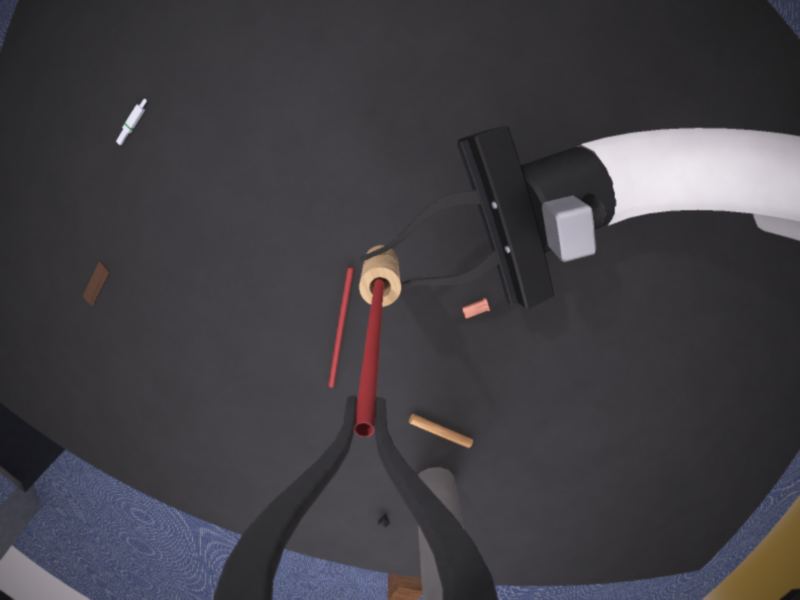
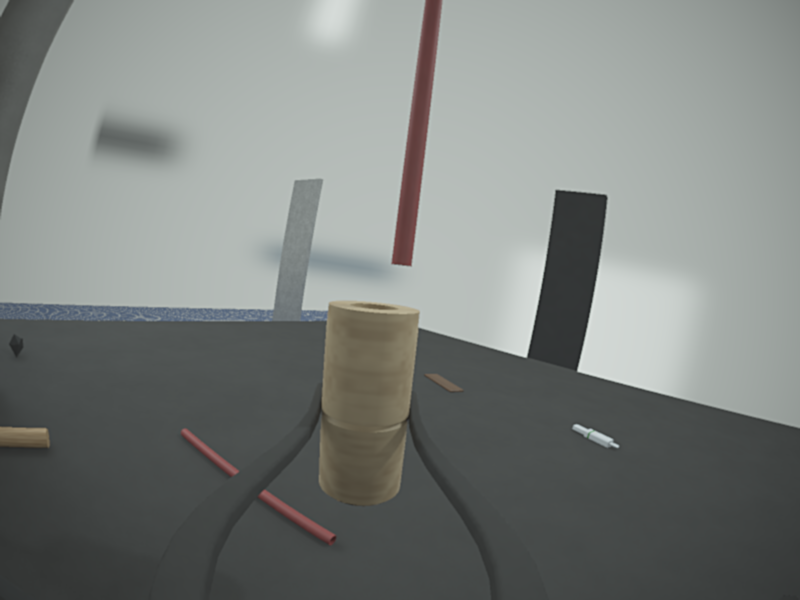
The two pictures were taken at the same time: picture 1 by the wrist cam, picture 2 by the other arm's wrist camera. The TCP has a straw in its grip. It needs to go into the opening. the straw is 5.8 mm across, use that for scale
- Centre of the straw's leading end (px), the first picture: [379, 283]
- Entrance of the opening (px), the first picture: [380, 287]
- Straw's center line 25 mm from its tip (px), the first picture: [377, 299]
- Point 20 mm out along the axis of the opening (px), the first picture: [379, 299]
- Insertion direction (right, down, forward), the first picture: [-0.03, -0.38, 0.93]
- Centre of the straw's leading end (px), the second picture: [401, 265]
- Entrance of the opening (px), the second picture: [374, 306]
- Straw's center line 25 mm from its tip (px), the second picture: [412, 178]
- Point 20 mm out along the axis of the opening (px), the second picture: [381, 236]
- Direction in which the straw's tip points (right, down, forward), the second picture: [-0.12, 0.99, 0.08]
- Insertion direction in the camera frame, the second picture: [-0.10, 0.99, 0.09]
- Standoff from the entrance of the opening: 12.3 mm
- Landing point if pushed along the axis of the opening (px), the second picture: [396, 309]
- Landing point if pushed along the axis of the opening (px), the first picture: [379, 277]
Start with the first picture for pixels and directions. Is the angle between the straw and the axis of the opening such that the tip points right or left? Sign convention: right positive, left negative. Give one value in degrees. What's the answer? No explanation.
1.1
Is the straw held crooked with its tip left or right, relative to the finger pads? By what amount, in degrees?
1.5 deg right
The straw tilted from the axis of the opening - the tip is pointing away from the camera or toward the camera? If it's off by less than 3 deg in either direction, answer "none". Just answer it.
none
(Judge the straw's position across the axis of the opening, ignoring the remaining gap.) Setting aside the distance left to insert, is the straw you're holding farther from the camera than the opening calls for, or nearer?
Nearer
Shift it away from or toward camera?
Away
